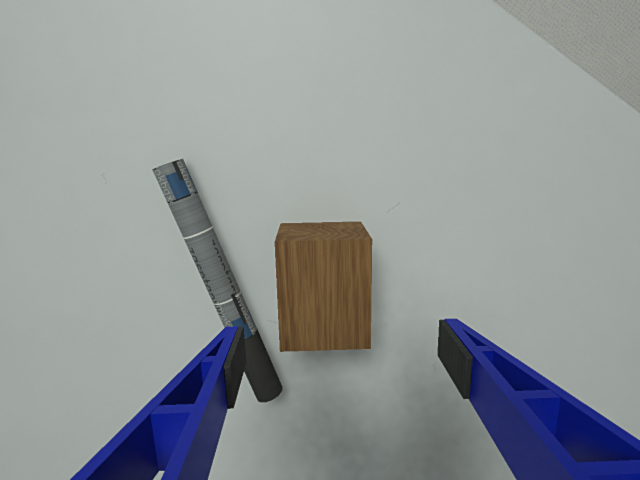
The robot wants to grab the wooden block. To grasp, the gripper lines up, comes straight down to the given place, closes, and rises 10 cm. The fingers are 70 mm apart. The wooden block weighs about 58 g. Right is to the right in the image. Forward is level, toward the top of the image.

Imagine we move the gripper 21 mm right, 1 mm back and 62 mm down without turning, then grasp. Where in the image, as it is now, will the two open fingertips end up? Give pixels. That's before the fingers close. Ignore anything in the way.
(304, 285) and (440, 281)

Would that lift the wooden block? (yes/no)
no
